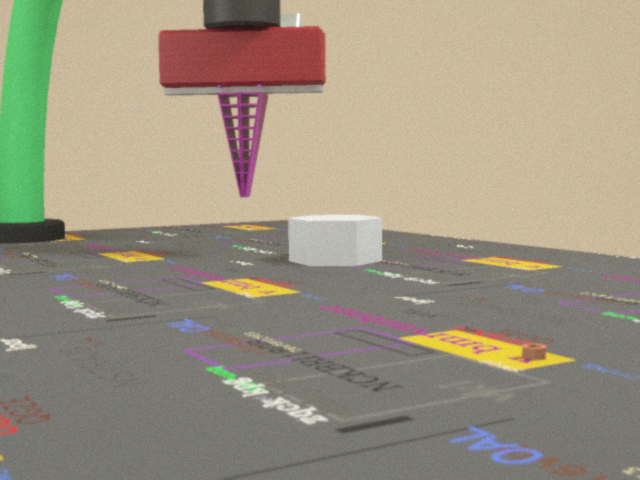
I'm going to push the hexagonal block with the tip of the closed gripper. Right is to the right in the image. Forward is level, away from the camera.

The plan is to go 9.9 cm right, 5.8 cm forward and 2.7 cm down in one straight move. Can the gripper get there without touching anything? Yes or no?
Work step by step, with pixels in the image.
Path of the gripper's tip: [245, 197] to [358, 222]
Height above the table: 5.3 cm to 2.6 cm
Nothing is in the way.
Answer: Yes
